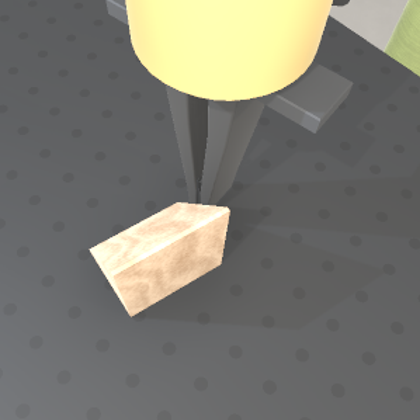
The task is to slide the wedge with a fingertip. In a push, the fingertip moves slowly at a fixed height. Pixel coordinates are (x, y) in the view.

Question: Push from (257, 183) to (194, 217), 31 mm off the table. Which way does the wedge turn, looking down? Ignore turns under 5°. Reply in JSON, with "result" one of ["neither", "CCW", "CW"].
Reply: {"result": "neither"}
